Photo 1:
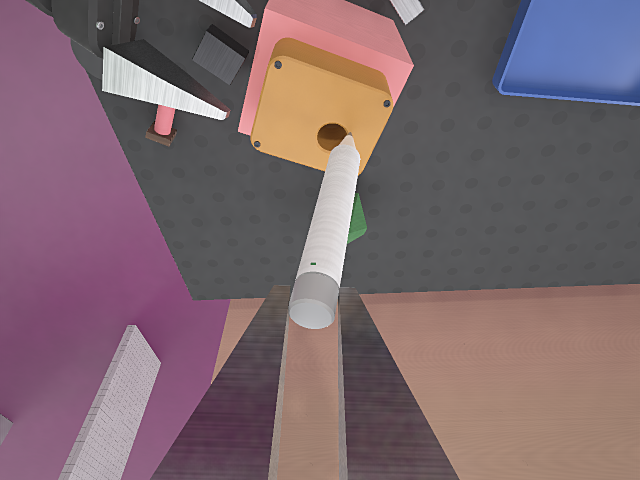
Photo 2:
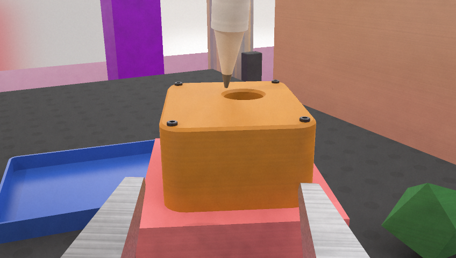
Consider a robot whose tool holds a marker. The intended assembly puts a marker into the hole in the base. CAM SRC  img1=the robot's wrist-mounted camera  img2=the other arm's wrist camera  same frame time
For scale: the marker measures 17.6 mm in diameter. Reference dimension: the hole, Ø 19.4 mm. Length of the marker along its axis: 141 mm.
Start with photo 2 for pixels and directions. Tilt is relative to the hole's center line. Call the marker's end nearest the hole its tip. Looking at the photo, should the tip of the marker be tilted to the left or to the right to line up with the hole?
To the right.
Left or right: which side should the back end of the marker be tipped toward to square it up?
Left
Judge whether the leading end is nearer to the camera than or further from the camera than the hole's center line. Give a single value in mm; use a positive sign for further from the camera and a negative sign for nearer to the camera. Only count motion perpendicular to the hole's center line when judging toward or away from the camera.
8.4
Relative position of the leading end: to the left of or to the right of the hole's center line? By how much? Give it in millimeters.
left, 8.6 mm
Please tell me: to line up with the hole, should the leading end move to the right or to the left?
right
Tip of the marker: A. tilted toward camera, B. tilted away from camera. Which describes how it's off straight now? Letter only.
B
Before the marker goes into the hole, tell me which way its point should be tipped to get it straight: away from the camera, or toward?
Toward
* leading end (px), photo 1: (350, 133)
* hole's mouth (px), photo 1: (332, 138)
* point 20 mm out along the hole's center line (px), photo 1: (332, 154)
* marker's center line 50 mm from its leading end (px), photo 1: (340, 177)
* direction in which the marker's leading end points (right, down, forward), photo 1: [0.16, -0.67, 0.72]
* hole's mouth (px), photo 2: (243, 94)
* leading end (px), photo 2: (226, 87)
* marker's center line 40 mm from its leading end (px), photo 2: (230, 6)
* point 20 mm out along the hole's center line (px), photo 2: (243, 53)
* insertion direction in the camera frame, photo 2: [0.01, 0.94, 0.33]
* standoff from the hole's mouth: 1.3 mm
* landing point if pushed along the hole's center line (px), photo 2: (226, 89)
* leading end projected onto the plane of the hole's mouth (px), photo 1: (350, 132)
